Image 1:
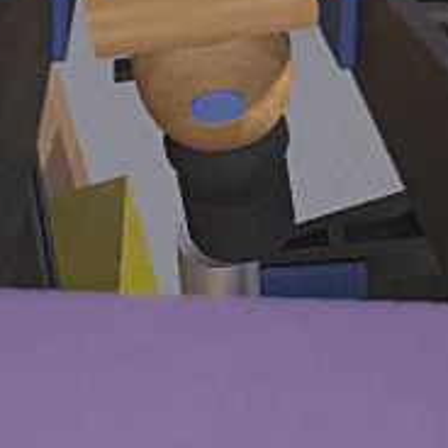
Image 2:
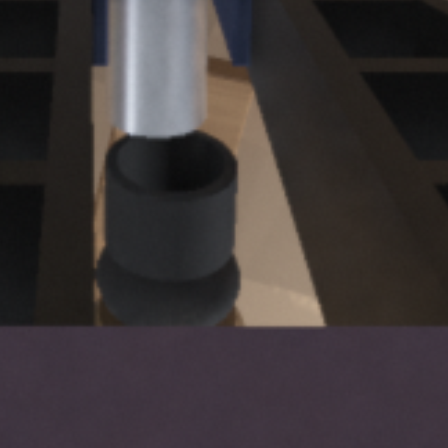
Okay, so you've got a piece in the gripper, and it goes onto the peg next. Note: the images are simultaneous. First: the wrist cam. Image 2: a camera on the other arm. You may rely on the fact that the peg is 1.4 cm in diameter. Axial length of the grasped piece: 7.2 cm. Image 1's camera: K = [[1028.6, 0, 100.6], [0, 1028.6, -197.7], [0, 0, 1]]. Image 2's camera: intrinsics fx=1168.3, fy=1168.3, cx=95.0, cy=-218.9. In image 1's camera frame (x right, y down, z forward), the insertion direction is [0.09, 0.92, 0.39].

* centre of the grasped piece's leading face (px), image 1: (241,221)
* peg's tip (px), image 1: (216,235)
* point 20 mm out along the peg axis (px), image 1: (211,143)
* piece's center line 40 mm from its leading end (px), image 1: (205,24)
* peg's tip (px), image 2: (155,113)
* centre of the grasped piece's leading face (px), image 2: (171,160)
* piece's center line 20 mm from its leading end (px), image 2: (167,286)
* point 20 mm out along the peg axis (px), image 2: (153,247)
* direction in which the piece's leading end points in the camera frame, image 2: [0.01, -0.97, -0.25]
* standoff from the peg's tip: 4.8 mm
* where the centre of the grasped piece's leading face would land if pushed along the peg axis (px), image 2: (171,126)
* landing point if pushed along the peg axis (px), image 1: (242,242)
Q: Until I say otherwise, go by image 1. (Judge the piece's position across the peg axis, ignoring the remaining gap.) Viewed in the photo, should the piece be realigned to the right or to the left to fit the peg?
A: Left
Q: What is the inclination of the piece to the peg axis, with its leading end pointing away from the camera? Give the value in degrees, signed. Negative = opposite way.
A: 0
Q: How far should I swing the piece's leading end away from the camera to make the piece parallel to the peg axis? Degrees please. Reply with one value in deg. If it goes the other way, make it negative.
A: 0
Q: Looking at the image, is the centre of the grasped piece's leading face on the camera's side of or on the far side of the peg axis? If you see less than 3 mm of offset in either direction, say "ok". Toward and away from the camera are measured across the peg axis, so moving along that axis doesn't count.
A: ok
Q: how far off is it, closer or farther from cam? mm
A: closer, 1.7 mm
